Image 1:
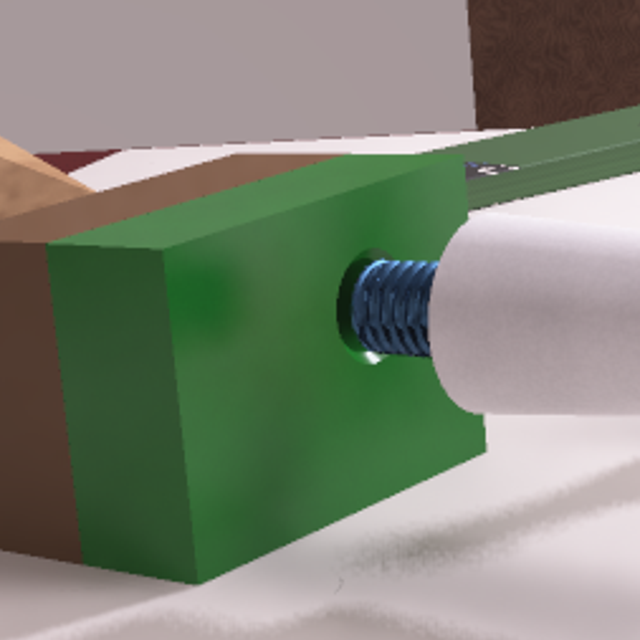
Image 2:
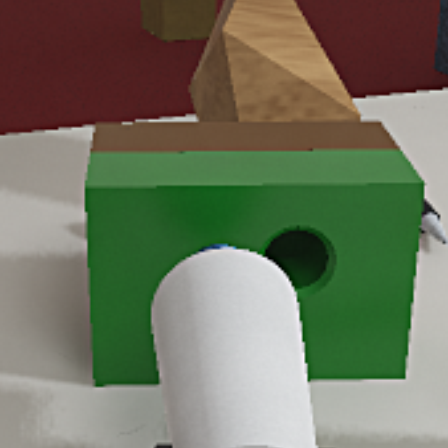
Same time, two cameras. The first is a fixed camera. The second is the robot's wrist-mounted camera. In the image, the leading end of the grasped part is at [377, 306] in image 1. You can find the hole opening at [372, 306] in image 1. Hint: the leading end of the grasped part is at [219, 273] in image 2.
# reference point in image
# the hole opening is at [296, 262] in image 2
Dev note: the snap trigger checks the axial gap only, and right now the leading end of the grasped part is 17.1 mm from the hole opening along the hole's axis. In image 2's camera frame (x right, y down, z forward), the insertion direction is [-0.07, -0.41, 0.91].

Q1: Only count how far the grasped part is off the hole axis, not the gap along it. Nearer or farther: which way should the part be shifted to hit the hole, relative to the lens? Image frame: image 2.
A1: Farther
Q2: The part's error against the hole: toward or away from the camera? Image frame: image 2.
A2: Toward
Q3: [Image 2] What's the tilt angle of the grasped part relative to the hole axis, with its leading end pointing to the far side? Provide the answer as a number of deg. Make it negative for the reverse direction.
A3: 0
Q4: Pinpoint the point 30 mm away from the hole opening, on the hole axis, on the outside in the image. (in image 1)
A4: [518, 315]
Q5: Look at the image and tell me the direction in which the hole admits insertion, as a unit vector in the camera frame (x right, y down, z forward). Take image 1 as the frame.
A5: [-0.69, -0.07, 0.72]
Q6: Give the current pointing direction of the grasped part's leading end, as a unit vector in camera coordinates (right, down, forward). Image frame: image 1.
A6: [-0.69, -0.07, 0.72]
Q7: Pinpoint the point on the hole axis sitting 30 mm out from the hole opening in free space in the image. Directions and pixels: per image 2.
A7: [314, 318]
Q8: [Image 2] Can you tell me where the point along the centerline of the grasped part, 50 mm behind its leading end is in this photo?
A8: [234, 385]
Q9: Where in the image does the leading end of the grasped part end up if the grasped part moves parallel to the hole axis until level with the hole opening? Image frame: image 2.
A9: [214, 243]
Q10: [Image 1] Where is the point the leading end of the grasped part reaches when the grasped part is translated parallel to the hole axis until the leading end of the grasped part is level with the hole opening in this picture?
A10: [295, 301]
